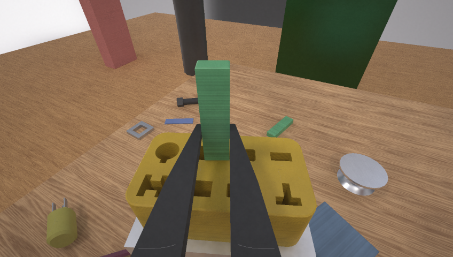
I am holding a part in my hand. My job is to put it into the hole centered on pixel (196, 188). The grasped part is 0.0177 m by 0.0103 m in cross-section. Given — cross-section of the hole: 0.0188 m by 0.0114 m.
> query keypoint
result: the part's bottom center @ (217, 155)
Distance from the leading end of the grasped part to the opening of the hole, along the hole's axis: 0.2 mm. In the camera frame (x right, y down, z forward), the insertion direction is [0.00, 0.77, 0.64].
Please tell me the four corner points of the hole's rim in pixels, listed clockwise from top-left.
(184, 179), (212, 181), (210, 197), (180, 195)
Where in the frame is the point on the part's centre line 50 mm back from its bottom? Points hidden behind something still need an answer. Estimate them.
(214, 96)
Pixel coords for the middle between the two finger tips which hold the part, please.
(216, 126)
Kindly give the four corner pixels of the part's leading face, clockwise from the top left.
(206, 151), (228, 151), (228, 160), (205, 160)
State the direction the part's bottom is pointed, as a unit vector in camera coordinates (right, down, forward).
[0.00, 0.78, 0.63]
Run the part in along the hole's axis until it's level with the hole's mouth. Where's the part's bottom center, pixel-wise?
(217, 155)
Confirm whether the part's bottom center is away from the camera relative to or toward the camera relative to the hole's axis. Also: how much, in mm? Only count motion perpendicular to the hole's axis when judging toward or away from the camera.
away, 24 mm
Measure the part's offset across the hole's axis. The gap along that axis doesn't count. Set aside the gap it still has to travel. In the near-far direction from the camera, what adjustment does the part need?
Move it nearer the camera.
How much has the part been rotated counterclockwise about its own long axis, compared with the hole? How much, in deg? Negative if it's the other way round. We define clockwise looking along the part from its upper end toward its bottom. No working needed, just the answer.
+4
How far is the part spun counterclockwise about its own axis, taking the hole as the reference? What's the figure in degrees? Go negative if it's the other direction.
+4
